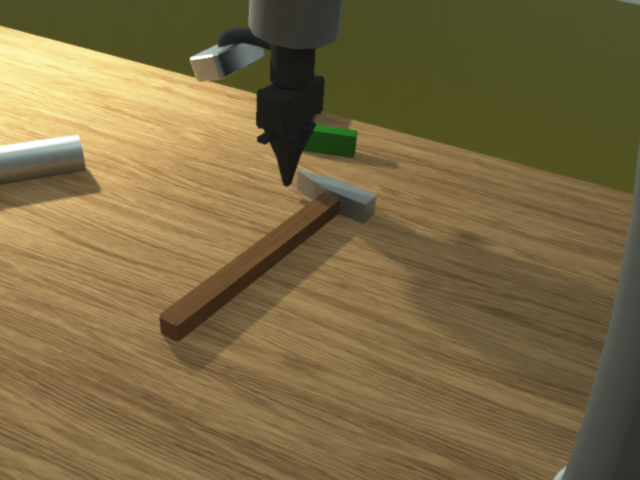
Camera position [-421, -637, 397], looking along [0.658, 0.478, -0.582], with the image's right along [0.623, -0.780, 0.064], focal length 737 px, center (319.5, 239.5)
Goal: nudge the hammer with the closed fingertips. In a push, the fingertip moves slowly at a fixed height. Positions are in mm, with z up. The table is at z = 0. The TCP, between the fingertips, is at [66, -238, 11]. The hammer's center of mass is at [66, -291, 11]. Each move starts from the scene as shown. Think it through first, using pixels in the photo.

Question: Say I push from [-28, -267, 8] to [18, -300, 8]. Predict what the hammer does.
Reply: Center of mass: [329, 205]
Path: [243, 238] to [304, 231]
Looking along the push, its line passes 35 mm right of the center of mass.
Pushing on the right turns it counterclockwise.
Answer: It slides, and turns counterclockwise by about 20° (seen from above).

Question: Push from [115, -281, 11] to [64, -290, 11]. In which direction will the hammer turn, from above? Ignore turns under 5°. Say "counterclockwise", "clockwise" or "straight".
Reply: Center of mass: [329, 205]
Path: [350, 182] to [327, 205]
Looking along the push, its line passes 1 mm right of the center of mass.
That leaves almost no lever to turn it.
Answer: straight

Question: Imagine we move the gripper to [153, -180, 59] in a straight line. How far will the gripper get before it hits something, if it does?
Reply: Path of the gripper's tip: [287, 185] to [300, 97]
Height above the table: 11 mm to 59 mm
Nothing is in the way.
Answer: All the way

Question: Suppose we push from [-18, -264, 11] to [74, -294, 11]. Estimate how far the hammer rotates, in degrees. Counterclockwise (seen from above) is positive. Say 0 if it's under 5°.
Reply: Center of mass: [329, 205]
Path: [248, 230] to [336, 202]
The line of the push goes through the center of mass.
The fingertip meets that side 67° from head-on, so it slides along it, and the force ends up right of the center of mass.
That turns it counterclockwise.
Answer: 12

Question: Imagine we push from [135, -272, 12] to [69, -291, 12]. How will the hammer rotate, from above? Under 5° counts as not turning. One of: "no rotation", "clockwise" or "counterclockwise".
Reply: Center of mass: [329, 205]
Path: [355, 171] to [331, 202]
Looking along the push, its line passes 1 mm left of the center of mass.
That leaves almost no lever to turn it.
Answer: no rotation

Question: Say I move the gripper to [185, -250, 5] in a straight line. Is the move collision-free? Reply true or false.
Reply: Path of the gripper's tip: [287, 185] to [365, 152]
Height above the table: 11 mm to 5 mm
After 9 mm, a finger hits the hammer at [300, 172].
Answer: false

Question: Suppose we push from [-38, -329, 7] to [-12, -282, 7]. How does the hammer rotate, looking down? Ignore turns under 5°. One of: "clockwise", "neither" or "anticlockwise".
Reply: Center of mass: [329, 205]
Path: [288, 273] to [268, 238]
Looking along the push, its line passes 72 mm left of the center of mass.
Pushing on the left turns it clockwise.
Answer: clockwise

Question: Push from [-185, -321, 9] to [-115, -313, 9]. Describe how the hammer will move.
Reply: Center of mass: [329, 205]
Path: [148, 359] to [210, 307]
Looking along the push, its line passes 1 mm right of the center of mass.
That leaves almost no lever to turn it.
Answer: It slides along with almost no turn.
